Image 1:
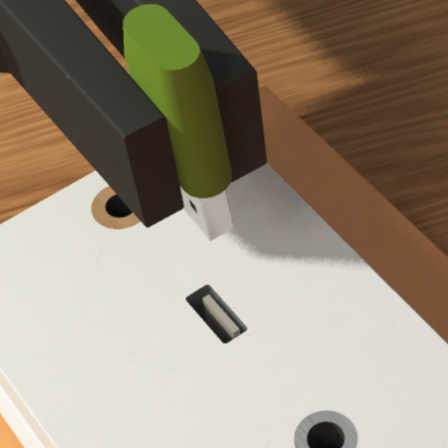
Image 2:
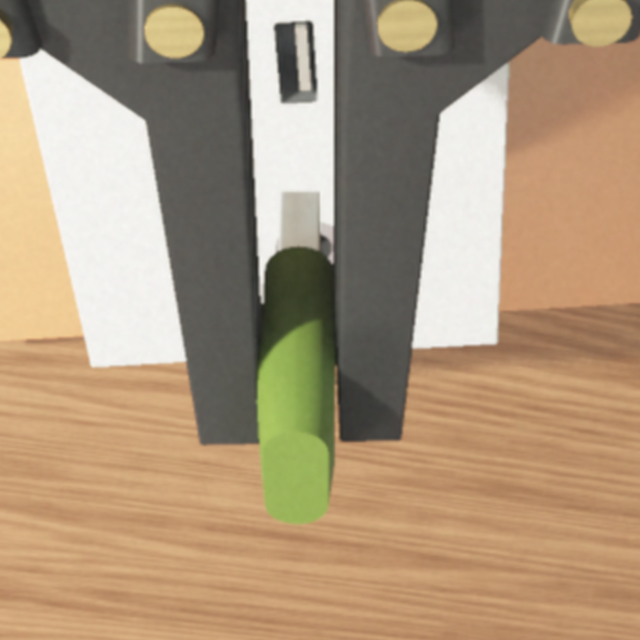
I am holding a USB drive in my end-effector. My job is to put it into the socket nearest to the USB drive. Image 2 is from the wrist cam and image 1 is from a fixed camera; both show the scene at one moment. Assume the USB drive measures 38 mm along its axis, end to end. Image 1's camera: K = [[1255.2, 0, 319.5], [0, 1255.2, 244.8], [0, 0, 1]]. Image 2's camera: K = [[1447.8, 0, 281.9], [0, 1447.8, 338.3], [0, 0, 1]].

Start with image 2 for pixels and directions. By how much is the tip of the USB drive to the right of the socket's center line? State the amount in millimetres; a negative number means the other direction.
0.0

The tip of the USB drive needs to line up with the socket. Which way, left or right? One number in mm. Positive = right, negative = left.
0.0
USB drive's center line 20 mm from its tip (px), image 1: (182, 125)
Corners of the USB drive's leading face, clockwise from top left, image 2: (280, 189), (320, 189), (321, 268), (283, 268)
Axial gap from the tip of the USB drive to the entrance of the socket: 31.1 mm
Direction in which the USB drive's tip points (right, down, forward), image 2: [0.02, -0.70, 0.72]

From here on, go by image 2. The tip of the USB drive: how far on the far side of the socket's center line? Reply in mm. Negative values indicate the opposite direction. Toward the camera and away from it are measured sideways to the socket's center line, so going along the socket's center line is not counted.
2.2

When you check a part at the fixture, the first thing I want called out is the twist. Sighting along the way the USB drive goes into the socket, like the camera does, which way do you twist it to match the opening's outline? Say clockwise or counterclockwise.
counterclockwise

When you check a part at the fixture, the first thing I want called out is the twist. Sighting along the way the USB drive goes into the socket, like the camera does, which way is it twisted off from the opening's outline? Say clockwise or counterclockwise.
clockwise
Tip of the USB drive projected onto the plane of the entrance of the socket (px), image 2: (296, 77)
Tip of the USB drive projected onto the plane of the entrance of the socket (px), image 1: (222, 322)
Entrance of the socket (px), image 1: (216, 313)
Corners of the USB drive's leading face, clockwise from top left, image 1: (170, 194), (194, 180), (234, 228), (210, 242)
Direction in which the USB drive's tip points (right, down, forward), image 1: [0.07, 0.59, 0.80]
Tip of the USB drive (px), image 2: (301, 230)
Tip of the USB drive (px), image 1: (202, 211)
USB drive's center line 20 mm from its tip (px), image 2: (298, 351)

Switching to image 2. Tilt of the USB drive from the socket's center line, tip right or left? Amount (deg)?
2 degrees right

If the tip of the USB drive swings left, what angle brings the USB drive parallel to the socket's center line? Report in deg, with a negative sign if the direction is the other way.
2
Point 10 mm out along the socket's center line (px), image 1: (209, 280)
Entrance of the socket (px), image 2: (296, 63)
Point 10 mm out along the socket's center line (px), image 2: (297, 108)
